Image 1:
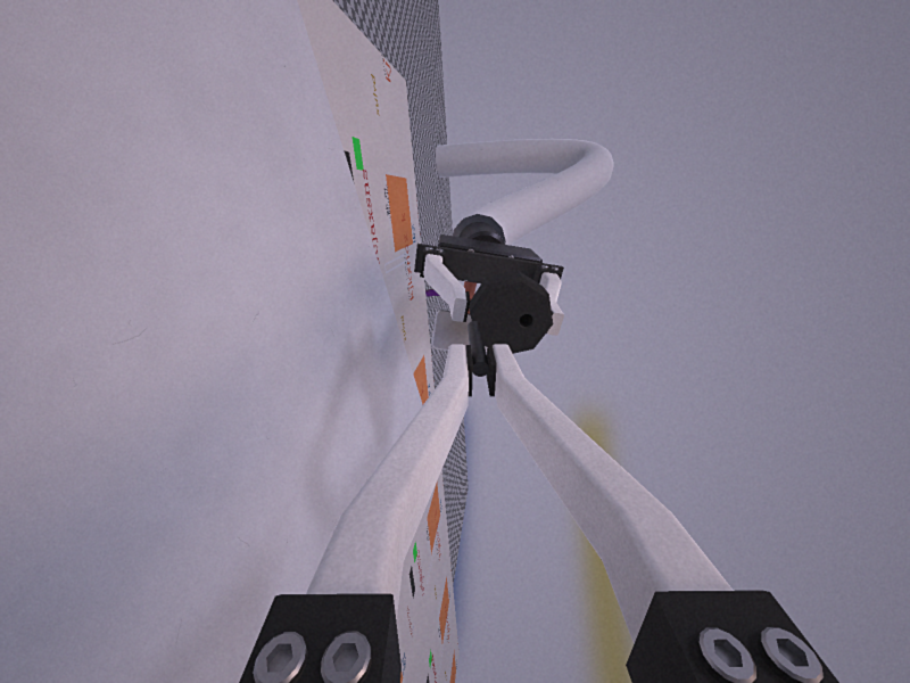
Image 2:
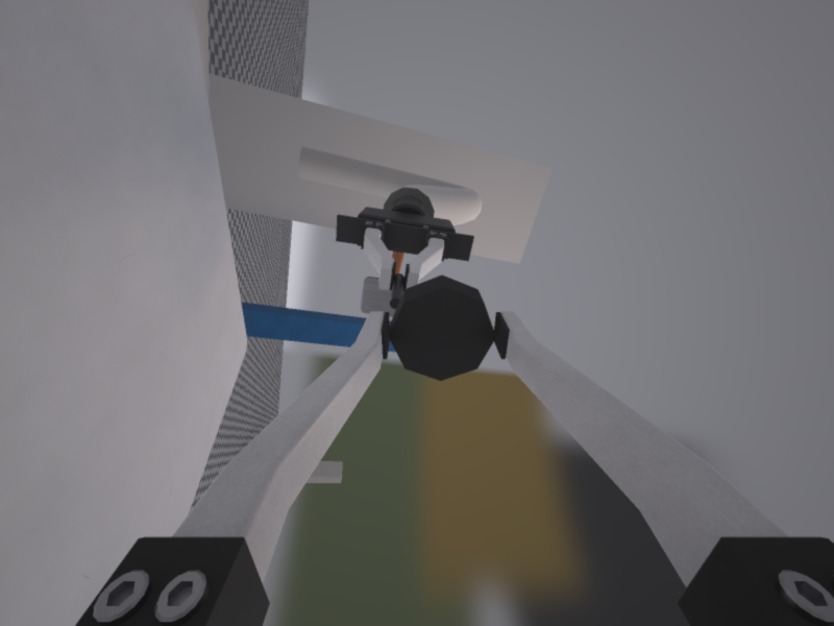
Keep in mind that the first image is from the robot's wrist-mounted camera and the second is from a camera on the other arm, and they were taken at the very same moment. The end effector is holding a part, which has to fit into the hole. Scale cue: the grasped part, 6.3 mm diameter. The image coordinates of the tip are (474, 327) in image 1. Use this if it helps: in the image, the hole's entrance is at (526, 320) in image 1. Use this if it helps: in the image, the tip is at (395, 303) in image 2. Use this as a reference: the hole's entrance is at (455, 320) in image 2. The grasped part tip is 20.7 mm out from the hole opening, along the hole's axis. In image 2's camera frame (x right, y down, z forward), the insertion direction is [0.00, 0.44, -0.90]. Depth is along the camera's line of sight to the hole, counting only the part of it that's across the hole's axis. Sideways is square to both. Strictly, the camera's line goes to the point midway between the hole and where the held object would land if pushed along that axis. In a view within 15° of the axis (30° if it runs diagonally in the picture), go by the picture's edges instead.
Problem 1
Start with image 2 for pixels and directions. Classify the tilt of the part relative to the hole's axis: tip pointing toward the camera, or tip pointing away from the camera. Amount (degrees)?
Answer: 0.0°
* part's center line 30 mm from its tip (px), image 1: (478, 357)
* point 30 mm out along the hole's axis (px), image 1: (539, 346)
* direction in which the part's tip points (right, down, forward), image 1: [-0.01, -0.42, 0.91]
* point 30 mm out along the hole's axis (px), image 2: (449, 295)
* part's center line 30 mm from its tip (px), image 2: (398, 283)
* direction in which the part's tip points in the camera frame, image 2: [0.00, 0.44, -0.90]
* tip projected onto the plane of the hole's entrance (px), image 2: (393, 322)
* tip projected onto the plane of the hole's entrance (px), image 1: (471, 311)
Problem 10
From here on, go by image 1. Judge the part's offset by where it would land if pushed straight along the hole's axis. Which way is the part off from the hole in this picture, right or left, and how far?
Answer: Left, 24.8 mm
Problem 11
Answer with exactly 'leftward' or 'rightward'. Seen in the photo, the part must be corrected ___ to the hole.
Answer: rightward
